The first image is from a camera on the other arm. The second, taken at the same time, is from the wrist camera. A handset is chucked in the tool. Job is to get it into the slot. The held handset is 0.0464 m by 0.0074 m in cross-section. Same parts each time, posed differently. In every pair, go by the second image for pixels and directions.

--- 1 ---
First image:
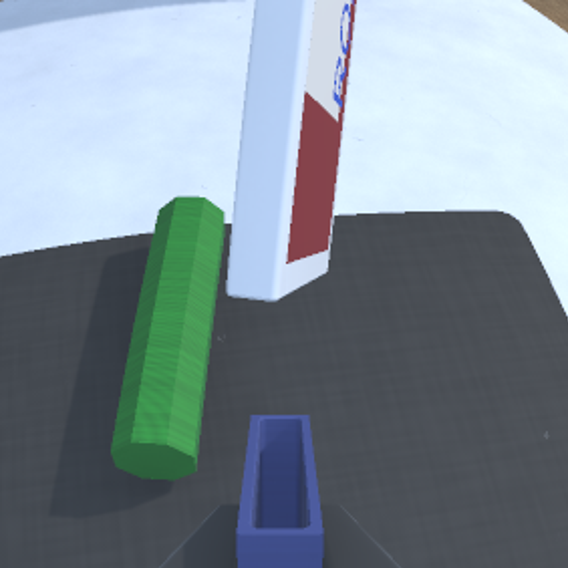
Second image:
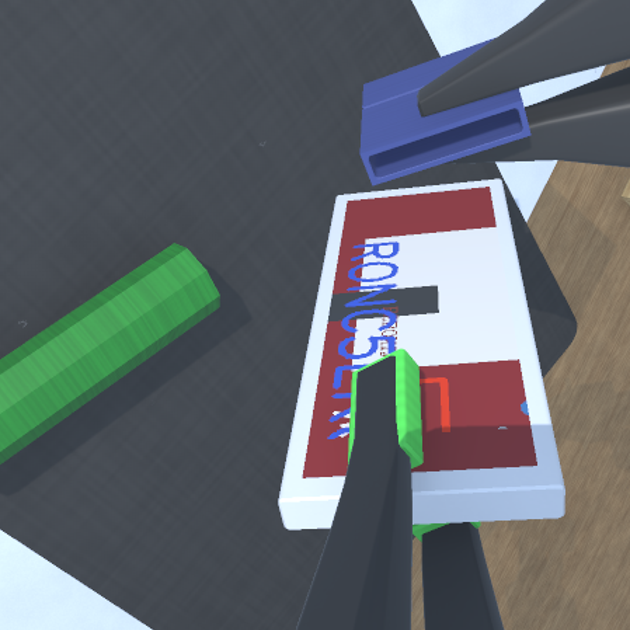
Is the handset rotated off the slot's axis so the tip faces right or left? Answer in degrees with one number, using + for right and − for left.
+1.2

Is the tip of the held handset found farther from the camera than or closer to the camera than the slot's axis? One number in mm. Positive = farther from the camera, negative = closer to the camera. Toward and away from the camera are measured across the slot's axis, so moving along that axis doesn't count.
+1

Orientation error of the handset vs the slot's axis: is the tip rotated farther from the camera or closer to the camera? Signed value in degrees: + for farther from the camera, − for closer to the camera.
+5.7

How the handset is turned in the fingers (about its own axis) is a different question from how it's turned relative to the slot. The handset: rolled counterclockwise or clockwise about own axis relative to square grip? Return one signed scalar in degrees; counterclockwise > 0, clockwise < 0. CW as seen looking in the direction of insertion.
-26.9

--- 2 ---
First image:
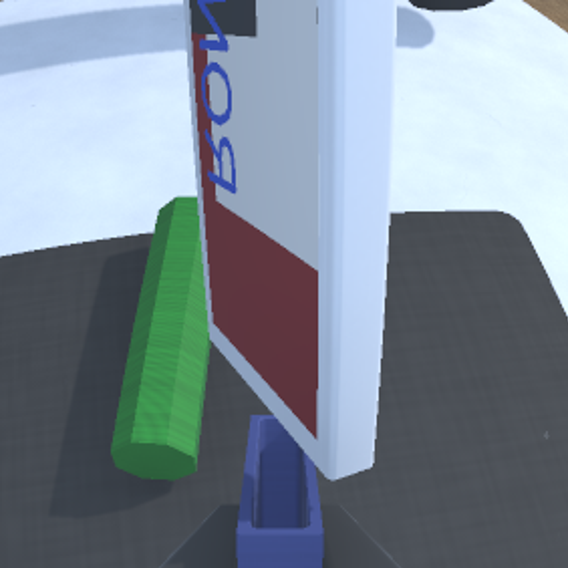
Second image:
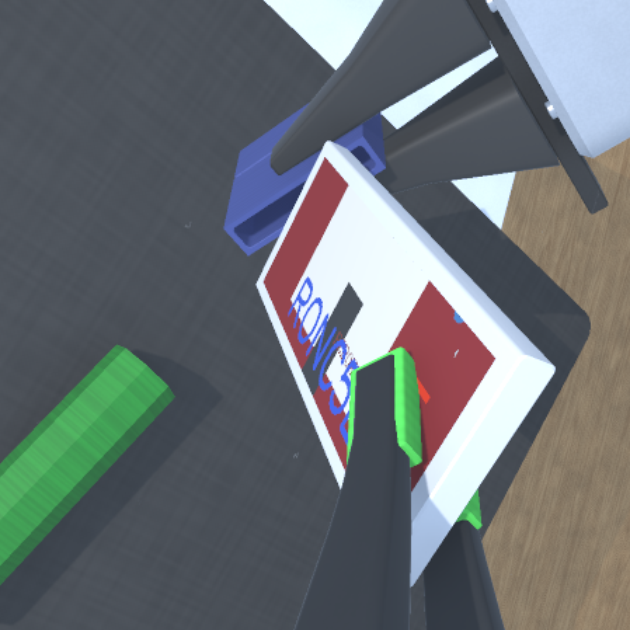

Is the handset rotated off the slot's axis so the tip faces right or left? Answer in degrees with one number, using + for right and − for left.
-13.7

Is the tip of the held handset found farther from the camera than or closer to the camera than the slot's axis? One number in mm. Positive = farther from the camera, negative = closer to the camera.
0

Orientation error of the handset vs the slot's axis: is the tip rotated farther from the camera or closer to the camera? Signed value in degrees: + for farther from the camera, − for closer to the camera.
+10.2

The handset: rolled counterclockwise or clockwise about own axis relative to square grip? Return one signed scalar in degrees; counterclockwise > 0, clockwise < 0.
+25.8
